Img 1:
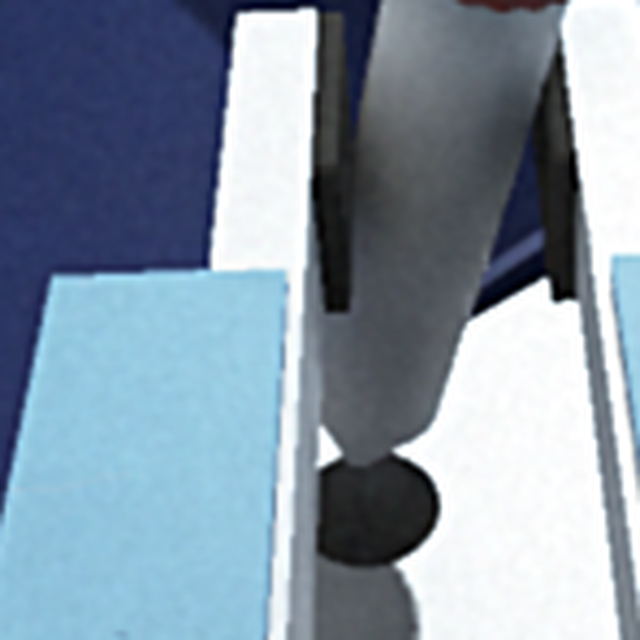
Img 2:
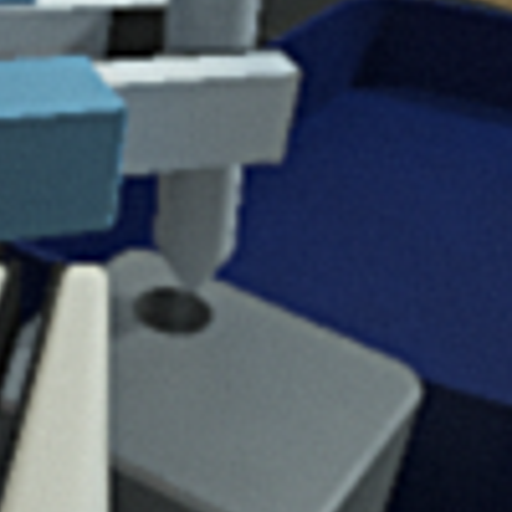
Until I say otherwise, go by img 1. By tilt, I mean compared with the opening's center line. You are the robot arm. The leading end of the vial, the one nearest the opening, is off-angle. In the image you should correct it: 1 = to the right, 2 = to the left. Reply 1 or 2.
1

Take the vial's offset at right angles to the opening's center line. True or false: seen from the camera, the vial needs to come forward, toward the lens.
True

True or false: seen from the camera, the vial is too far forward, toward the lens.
False

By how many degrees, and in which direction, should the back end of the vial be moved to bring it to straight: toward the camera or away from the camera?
12°, away from the camera

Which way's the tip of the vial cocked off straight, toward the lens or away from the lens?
Away

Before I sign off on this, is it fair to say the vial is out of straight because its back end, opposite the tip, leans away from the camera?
No
